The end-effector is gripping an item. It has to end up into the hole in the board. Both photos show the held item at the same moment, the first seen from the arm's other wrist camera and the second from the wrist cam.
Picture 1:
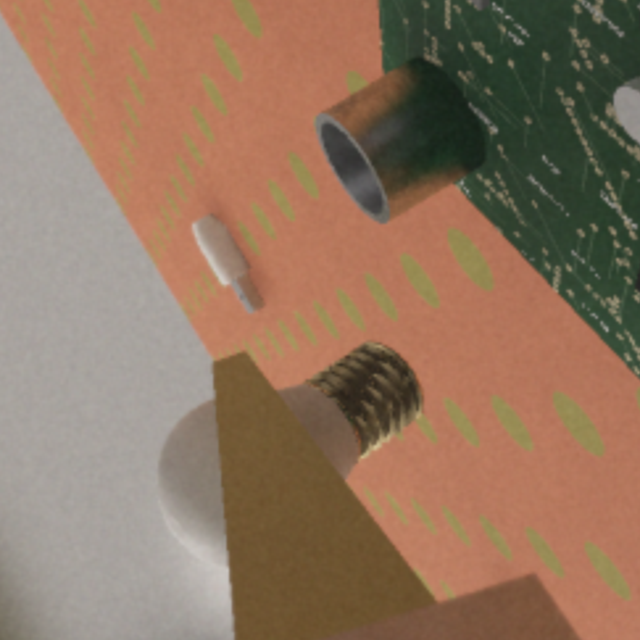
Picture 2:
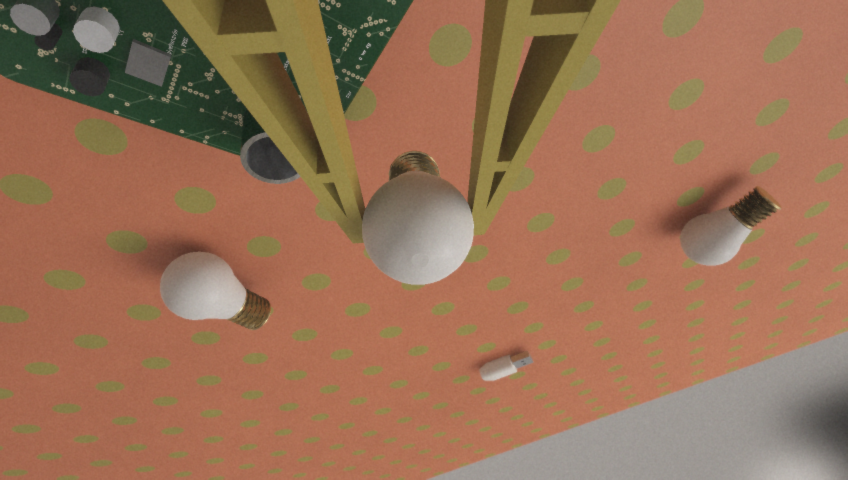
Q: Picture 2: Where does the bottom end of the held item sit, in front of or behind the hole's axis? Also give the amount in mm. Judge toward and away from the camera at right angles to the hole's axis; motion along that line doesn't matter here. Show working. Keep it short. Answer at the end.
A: Picture 2: leading end at (414, 173), hole at (275, 159)
Picture 1: leading end at (391, 379), hole at (351, 168)
Let g be the gap along the axis, d the offset away from picture 2's camera, and s the offset to the right in picture 2
s ≈ 35.7 mm
In picture 2 it looks 2.0 mm out along the axis: 0.64 g + 0.75 d - 0.17 s = 2.0
In picture 1 it looks 11.3 mm out along the axis: 0.96 g + 0.25 d + 0.12 s = 11.3
Solving: g = 5.8 mm, d = 5.8 mm
Answer: 5.8 mm behind
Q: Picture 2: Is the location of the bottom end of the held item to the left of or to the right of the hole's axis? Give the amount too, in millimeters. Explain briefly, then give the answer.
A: Leading end at (414, 173), hole at (275, 159)
Gap along the axis ≈ 5.9 mm
Pushed straight in, it lands at (410, 159)
Its miss has a component of 132.8 px to the right
Scale that way ≈ 3.72 px/mm
Offset = 132.8 / 3.72 = 35.7 mm
Answer: 35.7 mm right
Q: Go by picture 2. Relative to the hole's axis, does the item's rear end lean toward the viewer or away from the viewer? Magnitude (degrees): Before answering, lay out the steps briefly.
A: If it were straight, the item would be seen about 43° from end-on
It's seen about 24° from end-on
Its rear end leans 43 - 24 = 19° toward the viewer, so its leading end points away from the viewer
Answer: 19° toward
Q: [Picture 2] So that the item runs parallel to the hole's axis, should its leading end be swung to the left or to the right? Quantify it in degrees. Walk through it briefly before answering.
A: Leading end at (414, 173)
30 mm back along its center line: (418, 230)
If it were straight, that would be at (438, 259)
The difference has a component of 20.0 px to the left
At about 4.38 px/mm, that's 20.0 / 4.38 = 4.6 mm
Its rear end leans asin(4.6 / 30) = 9° that way, so its leading end points to the right
Answer: 9° left
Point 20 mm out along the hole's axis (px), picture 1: (225, 244)
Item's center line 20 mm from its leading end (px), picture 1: (292, 447)
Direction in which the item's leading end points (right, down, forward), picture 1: [0.81, -0.44, 0.39]
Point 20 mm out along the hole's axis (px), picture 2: (275, 214)
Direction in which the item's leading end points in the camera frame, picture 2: [-0.05, -0.54, 0.84]
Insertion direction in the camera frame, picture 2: [-0.20, -0.76, 0.62]
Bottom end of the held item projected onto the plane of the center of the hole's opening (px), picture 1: (424, 359)
